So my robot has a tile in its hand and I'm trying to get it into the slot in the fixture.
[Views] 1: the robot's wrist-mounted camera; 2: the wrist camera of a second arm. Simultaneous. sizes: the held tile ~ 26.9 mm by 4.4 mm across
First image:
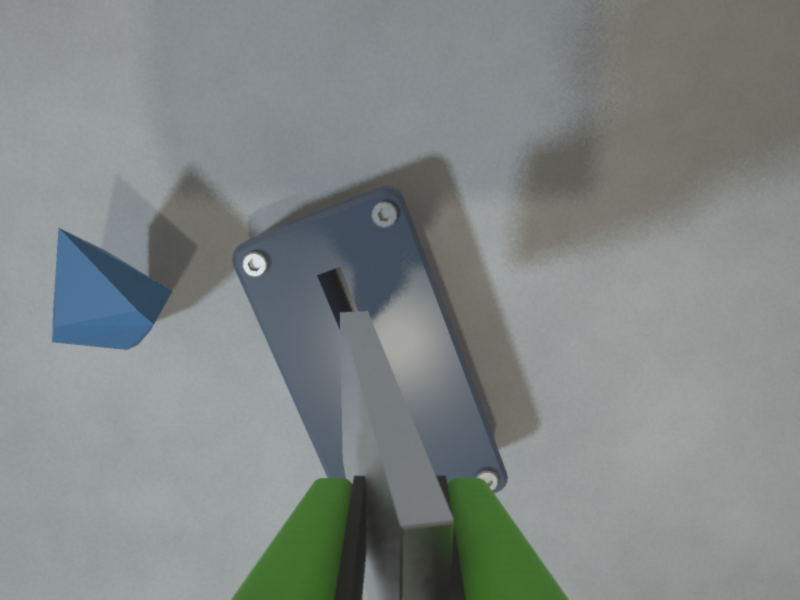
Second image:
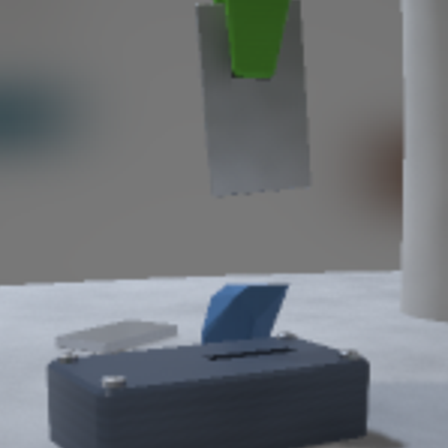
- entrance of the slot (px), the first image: [351, 325]
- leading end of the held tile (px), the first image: [354, 388]
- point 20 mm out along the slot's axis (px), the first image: [344, 350]
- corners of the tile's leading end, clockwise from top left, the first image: [339, 312], [367, 310], [368, 457], [342, 459]
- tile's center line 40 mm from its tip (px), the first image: [399, 560]
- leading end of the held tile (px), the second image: [260, 190]
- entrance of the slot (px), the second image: [251, 353]
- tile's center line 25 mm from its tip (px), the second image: [254, 99]
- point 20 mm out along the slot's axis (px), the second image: [252, 283]
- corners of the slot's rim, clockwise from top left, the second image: [202, 356], [287, 347], [298, 351], [212, 360]
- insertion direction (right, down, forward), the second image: [-0.01, 0.97, 0.25]
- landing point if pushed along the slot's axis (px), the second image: [258, 356]
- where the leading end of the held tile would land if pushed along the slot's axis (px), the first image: [366, 319]
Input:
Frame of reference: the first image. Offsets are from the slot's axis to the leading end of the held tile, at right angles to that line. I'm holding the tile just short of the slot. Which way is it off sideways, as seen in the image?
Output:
Right.
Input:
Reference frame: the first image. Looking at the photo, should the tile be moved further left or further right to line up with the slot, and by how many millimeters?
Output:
Further left, 4 mm
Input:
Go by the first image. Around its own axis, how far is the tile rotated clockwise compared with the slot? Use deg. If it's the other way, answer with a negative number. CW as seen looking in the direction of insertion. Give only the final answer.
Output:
+20.9
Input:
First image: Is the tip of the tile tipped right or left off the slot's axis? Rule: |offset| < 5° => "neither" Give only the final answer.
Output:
left
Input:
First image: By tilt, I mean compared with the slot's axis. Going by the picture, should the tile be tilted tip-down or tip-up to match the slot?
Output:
tip-down
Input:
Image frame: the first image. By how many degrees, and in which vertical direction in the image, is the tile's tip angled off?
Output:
6.5° up
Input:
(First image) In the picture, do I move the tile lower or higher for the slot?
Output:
Move it lower in the picture.
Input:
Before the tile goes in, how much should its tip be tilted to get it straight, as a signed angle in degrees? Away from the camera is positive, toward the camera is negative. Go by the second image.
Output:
-11.1°
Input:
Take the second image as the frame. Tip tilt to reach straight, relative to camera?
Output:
11.1° toward the camera.
